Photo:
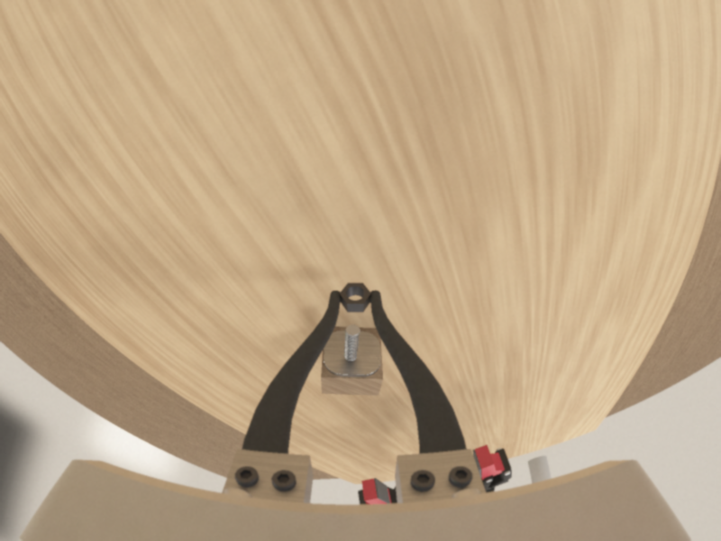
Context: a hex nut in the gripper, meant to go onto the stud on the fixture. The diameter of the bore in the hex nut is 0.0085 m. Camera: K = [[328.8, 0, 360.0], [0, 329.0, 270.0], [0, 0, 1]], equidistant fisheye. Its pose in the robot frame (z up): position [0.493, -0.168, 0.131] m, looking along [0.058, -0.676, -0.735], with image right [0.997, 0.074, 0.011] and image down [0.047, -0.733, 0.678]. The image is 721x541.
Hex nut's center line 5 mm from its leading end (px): (355, 295)
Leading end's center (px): (355, 302)
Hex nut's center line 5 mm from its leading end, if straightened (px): (356, 295)
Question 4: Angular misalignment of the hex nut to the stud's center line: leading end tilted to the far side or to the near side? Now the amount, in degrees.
Far side, 3°
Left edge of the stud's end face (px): (345, 329)
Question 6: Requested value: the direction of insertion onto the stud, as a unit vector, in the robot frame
[0.00, -1.00, 0.00]
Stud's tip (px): (352, 329)
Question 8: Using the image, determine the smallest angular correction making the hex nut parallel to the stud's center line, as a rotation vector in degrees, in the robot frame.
[-3, 0, -4]
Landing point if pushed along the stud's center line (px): (352, 333)
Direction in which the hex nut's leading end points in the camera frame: [0.00, 0.70, 0.71]
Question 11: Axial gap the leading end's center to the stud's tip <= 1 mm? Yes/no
No
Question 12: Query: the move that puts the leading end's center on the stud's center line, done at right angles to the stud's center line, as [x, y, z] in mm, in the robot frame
[0.2, 0.0, -2.2]
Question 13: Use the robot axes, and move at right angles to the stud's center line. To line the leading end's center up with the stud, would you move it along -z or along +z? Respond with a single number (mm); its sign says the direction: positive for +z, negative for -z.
-2.2
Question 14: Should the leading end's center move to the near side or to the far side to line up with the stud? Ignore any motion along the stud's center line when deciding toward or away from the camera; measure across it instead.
Far side
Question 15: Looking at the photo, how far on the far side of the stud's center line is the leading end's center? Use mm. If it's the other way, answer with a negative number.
-2.2
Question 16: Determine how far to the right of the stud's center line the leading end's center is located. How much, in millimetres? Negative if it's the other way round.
0.0
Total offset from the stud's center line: 2.2 mm
